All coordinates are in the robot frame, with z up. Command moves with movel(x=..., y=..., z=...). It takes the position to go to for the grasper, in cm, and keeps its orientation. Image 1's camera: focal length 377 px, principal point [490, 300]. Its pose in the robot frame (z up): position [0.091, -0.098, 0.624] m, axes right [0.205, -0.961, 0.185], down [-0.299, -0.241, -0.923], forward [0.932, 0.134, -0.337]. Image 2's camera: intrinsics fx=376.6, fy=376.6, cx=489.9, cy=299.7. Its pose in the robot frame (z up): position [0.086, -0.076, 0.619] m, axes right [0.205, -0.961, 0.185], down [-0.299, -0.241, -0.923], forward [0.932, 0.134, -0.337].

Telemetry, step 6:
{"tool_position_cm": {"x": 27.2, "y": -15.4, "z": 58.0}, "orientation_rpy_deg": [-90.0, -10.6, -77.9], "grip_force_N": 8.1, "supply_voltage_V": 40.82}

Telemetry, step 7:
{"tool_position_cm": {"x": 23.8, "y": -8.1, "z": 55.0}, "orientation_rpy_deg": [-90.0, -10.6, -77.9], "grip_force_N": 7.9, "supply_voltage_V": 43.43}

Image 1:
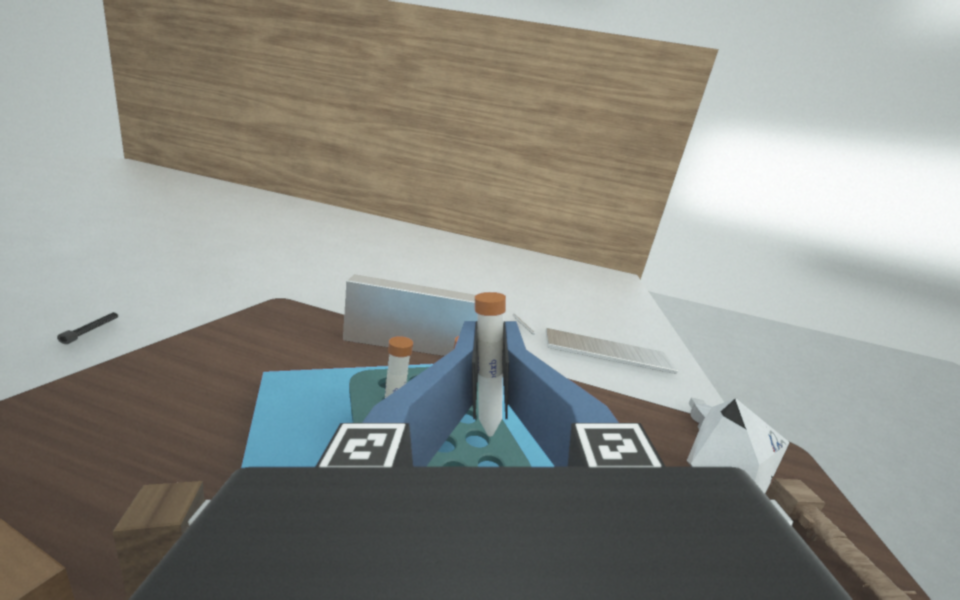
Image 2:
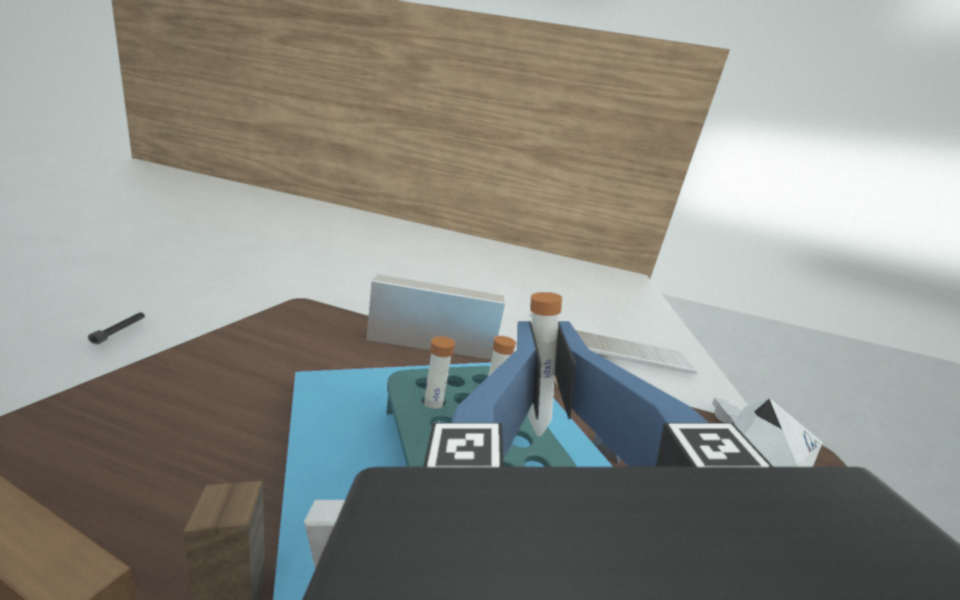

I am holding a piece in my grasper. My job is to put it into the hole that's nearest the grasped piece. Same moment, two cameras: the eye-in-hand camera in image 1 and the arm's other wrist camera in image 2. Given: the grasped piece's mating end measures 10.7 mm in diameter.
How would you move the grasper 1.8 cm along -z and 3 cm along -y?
movel(x=23.8, y=-11.1, z=53.2)
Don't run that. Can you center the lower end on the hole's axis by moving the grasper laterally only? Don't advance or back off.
movel(x=24.0, y=-8.4, z=55.0)
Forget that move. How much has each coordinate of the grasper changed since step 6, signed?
{"x": -3.4, "y": 7.3, "z": -3.0}
